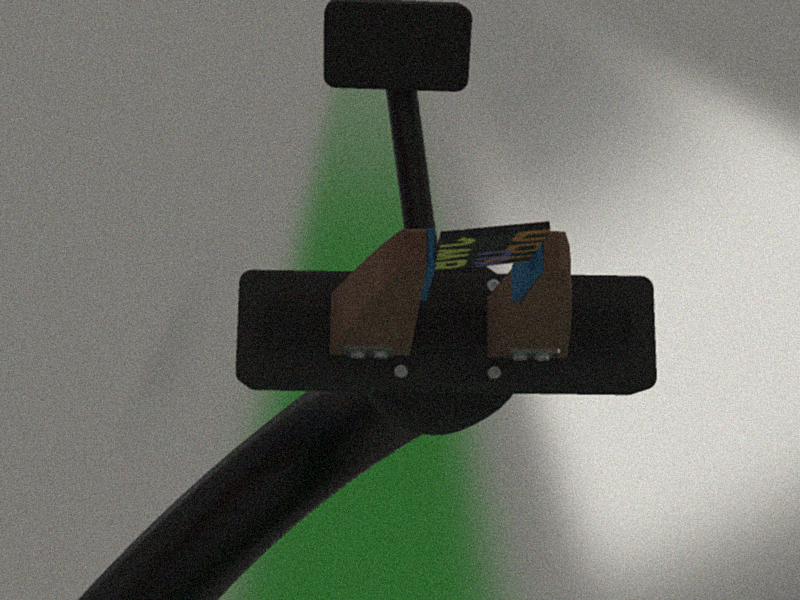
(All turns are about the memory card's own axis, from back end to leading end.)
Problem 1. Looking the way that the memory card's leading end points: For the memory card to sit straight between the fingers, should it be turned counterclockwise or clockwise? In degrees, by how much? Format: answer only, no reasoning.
Counterclockwise, 6.7°
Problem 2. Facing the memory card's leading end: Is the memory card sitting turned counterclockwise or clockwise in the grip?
Counterclockwise
